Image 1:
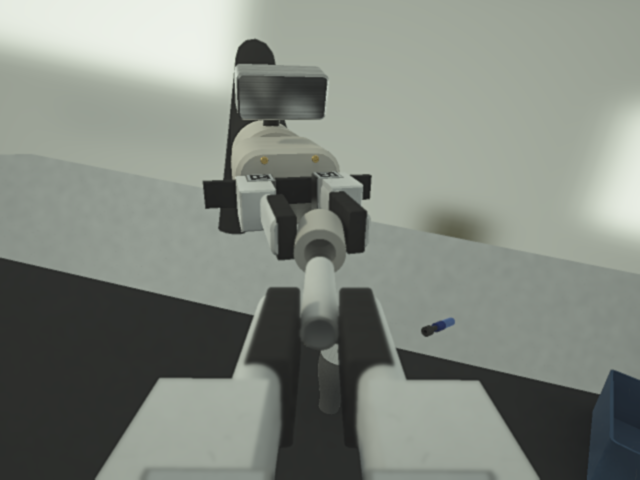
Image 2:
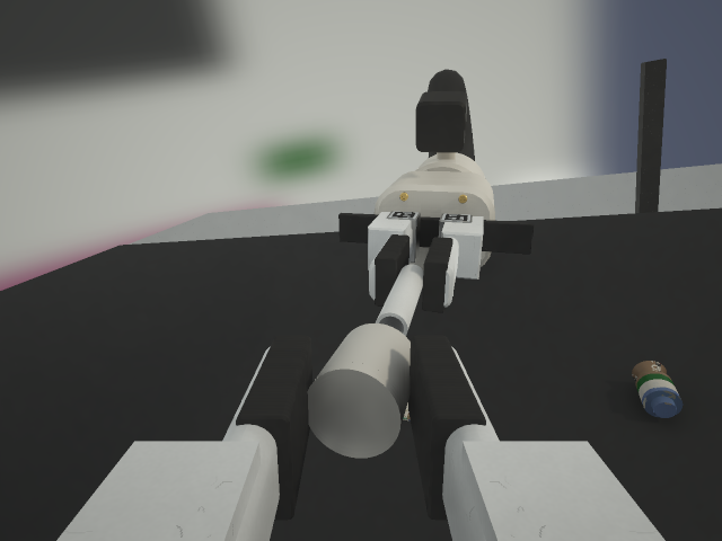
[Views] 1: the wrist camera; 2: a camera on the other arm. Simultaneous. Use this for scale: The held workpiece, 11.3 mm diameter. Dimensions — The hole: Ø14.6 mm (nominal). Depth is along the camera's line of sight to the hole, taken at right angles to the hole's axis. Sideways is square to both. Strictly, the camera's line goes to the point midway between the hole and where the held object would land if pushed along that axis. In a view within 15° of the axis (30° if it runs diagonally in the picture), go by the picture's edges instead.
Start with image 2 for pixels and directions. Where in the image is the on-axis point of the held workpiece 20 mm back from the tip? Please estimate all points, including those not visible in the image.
(401, 303)
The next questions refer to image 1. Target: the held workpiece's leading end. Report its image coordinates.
(319, 270)
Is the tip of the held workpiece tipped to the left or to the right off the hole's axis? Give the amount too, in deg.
0°
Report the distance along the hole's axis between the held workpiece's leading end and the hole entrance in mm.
20.2 mm
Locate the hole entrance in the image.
(319, 253)
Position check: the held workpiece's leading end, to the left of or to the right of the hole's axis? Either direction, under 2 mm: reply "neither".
neither
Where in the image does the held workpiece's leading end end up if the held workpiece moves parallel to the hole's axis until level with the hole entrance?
(320, 249)
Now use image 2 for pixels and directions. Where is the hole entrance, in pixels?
(378, 360)
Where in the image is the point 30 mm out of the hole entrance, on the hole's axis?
(396, 323)
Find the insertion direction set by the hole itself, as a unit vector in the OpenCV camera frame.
[-0.26, 0.25, -0.93]
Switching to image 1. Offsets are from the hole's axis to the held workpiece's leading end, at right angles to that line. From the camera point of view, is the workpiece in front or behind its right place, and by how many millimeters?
In front, 2.1 mm
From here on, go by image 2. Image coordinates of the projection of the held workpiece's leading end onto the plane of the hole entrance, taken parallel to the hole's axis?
(378, 353)
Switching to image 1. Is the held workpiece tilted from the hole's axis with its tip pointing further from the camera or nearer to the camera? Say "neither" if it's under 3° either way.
Further
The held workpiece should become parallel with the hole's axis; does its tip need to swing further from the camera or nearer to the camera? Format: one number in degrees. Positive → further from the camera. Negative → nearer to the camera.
-6
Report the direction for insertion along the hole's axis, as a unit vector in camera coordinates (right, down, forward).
[0.00, -0.39, 0.92]
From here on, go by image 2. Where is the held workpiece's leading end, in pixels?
(391, 327)
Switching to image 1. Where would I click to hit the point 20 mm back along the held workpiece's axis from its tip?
(319, 291)
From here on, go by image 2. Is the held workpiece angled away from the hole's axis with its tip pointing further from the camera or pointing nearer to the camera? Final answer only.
Further
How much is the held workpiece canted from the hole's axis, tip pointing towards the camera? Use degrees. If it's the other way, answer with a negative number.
-6
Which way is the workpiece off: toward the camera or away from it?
Toward the camera, 2.0 mm.
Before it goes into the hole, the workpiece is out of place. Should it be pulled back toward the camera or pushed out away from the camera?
Pushed out
